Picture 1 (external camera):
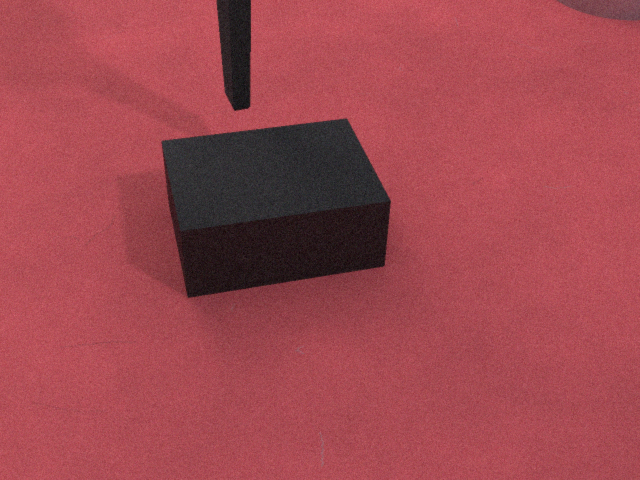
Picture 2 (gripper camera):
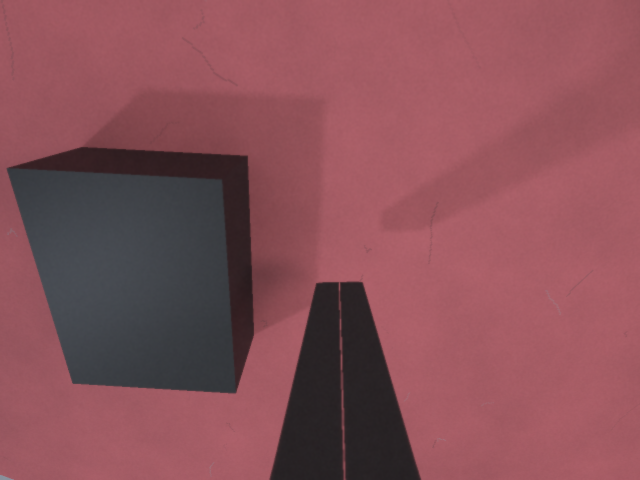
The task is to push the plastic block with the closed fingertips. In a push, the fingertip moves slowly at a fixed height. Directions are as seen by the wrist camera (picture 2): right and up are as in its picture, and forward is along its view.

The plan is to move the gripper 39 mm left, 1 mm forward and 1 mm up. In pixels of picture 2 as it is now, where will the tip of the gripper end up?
[200, 285]

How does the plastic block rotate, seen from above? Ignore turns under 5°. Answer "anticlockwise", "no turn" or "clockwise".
no turn

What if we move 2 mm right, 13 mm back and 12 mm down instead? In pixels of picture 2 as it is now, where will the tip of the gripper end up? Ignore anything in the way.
[350, 347]
